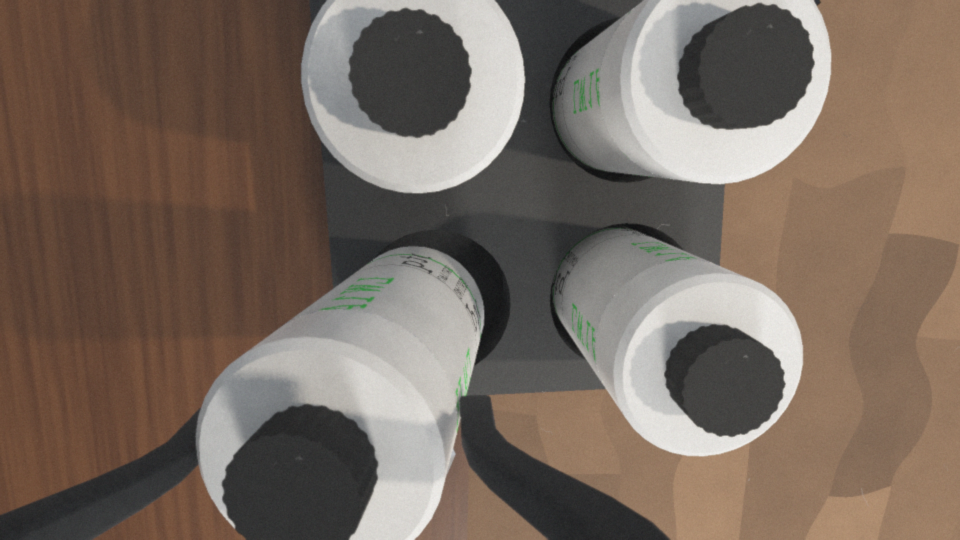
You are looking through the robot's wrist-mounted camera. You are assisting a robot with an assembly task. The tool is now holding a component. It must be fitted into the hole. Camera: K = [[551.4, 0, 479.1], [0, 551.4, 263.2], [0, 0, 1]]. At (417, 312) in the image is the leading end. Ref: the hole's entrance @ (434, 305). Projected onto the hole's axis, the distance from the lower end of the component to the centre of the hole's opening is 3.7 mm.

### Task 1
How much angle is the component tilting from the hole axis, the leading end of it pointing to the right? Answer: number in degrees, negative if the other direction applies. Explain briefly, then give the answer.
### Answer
Leading end at (417, 312)
50 mm back along its center line: (386, 358)
If it were straight, that would be at (408, 357)
The difference has a component of 22.2 px to the left
At about 3.21 px/mm, that's 22.2 / 3.21 = 6.9 mm
Its tail end leans asin(6.9 / 50) = 8° that way, so its leading end points to the right
=> 8

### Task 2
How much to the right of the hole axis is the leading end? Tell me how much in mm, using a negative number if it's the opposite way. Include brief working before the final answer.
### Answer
Leading end at (417, 312), hole at (434, 305)
Gap along the axis ≈ 3.7 mm
Pushed straight in, it lands at (417, 309)
Its miss has a component of 16.6 px to the left
Scale that way ≈ 2.45 px/mm
Offset = 16.6 / 2.45 = 6.8 mm
=> -6.8

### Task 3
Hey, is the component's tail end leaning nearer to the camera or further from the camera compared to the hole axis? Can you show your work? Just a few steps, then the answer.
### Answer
Leading end at (417, 312)
50 mm back along its center line: (386, 358)
If it were straight, that would be at (408, 357)
The difference has a component of 4.1 px further from the camera
At about 3.01 px/mm, that's 4.1 / 3.01 = 1.4 mm
Its tail end leans asin(1.4 / 50) = 2° that way, so its leading end points nearer to the camera
=> further

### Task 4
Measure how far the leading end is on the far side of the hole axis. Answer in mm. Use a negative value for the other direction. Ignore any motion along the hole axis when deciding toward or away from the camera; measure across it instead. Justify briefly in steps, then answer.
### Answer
Leading end at (417, 312), hole at (434, 305)
Gap along the axis ≈ 3.7 mm
Pushed straight in, it lands at (417, 309)
Its miss has a component of 6.3 px further from the camera
Scale that way ≈ 2.36 px/mm
Offset = 6.3 / 2.36 = 2.7 mm
=> 2.7

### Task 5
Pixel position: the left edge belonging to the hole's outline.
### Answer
(358, 295)

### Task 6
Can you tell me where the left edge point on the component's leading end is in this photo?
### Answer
(356, 301)

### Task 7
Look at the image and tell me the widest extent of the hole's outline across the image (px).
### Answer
152

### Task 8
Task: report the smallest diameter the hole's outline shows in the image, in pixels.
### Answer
146

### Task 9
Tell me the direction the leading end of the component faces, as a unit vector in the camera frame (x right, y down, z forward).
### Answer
[0.08, -0.20, 0.98]
